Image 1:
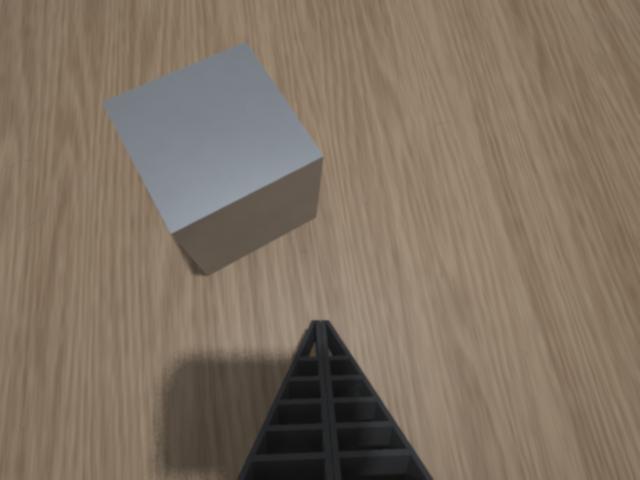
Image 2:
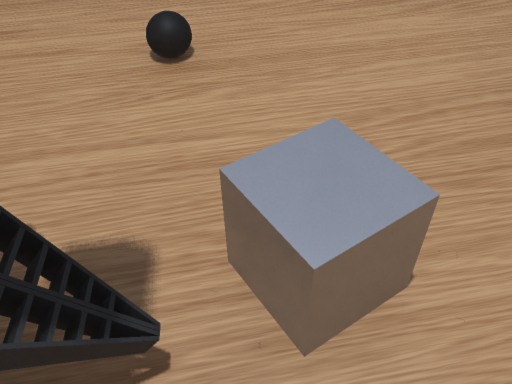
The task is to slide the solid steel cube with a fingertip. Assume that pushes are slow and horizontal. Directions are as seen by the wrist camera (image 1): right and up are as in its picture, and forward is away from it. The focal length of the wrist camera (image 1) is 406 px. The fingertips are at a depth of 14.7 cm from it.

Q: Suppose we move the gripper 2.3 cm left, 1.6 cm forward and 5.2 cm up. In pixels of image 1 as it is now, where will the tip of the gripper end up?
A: (263, 192)

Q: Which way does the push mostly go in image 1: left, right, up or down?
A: up

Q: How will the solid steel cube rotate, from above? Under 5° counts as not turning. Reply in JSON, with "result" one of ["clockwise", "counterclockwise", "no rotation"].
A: {"result": "counterclockwise"}
